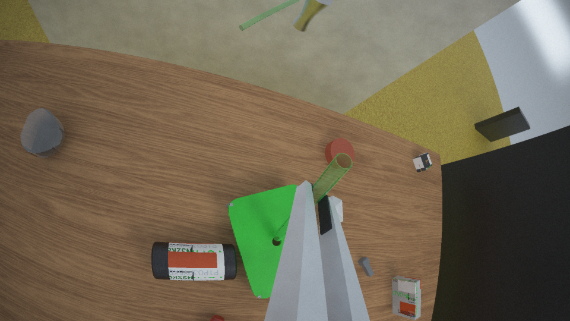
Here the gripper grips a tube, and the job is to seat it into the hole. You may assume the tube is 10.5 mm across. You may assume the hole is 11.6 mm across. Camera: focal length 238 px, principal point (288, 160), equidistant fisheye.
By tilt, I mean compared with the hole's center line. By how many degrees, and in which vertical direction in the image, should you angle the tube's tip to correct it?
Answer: 16° up
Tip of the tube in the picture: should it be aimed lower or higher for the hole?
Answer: higher
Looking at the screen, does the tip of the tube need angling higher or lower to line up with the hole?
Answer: Higher
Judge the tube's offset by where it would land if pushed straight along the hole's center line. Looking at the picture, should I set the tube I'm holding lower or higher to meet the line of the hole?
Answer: lower
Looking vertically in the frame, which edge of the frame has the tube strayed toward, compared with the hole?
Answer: The top edge
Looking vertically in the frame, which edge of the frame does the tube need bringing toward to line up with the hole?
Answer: The bottom edge
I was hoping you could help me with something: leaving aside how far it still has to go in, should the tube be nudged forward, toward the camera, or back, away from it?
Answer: back
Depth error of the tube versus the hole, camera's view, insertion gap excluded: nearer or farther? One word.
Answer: nearer
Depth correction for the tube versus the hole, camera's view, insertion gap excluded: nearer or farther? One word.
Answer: farther
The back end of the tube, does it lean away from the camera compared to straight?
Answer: No
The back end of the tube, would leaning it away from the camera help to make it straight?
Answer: Yes
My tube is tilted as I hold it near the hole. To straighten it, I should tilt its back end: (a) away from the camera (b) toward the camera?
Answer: a
